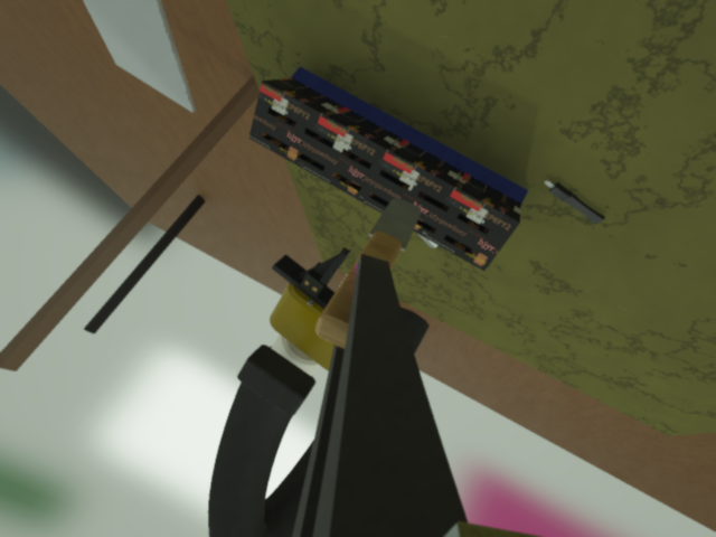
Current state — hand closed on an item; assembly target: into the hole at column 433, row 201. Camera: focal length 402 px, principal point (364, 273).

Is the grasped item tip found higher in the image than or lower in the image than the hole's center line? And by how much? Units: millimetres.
5.2 mm higher
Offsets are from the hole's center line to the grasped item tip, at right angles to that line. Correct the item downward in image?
Yes
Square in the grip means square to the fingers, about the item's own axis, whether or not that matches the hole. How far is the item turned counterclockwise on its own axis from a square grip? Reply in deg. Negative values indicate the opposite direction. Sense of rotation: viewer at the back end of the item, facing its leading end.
0
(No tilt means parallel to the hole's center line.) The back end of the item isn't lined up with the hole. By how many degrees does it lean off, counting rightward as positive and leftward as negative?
+5°
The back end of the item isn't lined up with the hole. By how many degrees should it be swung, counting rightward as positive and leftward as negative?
-5°
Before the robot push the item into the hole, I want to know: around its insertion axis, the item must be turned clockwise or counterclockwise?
Clockwise
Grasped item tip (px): (408, 202)
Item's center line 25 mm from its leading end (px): (401, 215)
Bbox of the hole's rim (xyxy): [417, 191, 449, 212]
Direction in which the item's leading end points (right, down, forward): [0.26, -0.46, 0.85]
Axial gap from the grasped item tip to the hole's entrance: 22.9 mm
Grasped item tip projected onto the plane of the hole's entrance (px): (416, 192)
